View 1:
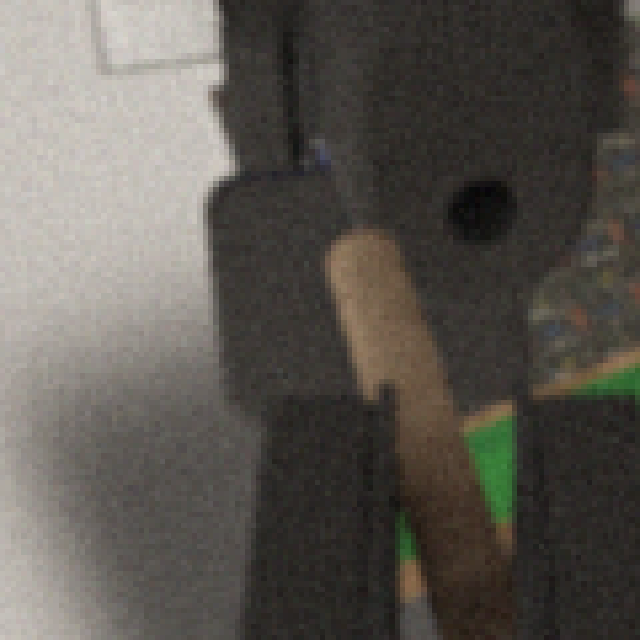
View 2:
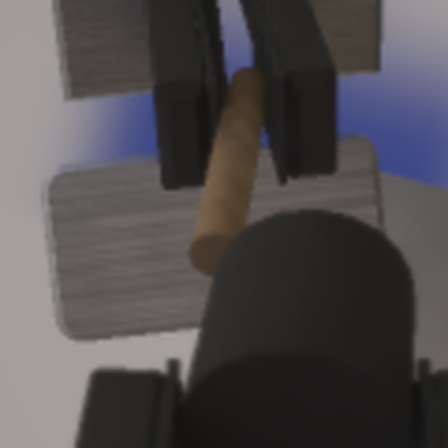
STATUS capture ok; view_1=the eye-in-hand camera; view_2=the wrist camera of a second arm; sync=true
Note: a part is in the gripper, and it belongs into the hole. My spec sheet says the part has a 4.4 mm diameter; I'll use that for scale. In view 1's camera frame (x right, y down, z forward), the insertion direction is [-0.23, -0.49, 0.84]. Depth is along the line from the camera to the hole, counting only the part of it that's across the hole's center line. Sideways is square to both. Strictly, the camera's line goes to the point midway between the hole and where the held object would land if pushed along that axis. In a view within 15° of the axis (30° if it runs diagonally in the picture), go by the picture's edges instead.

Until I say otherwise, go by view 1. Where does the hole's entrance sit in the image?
[483, 212]
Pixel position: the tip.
[363, 260]
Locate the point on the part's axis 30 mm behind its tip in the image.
[474, 596]
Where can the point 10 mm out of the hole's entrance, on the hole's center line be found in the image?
[526, 290]
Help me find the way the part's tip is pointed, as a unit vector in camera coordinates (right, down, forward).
[-0.20, -0.53, 0.82]
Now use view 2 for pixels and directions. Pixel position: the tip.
[214, 256]
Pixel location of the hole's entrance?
[316, 286]
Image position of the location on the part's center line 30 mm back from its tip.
[248, 92]
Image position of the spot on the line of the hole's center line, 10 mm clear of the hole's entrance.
[324, 221]
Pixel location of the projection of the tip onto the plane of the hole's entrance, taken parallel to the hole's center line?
[205, 291]
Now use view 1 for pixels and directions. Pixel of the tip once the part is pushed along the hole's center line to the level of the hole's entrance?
[347, 220]
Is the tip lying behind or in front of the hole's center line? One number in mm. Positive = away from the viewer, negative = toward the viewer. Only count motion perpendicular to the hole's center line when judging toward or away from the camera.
-3.9
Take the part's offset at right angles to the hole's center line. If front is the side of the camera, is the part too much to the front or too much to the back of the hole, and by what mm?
Too much to the front, 3.9 mm.
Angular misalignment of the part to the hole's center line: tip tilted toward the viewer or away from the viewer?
toward
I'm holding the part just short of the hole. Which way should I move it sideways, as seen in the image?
Right.
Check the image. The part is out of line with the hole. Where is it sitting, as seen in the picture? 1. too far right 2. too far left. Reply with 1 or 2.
2
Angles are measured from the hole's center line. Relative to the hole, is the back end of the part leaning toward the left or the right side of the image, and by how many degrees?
Toward the left side, 2 degrees
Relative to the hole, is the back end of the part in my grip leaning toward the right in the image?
No
